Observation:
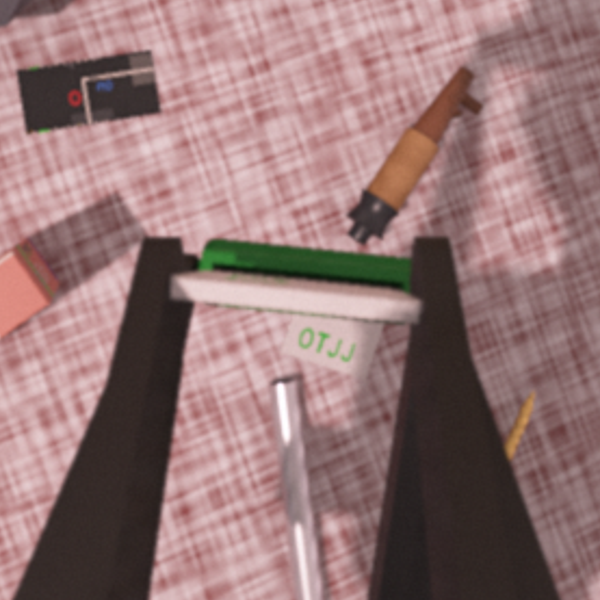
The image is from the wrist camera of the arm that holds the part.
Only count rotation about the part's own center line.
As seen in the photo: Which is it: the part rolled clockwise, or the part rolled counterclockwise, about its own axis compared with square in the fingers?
clockwise
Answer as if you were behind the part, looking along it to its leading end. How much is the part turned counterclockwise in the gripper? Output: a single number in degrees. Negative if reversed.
-6
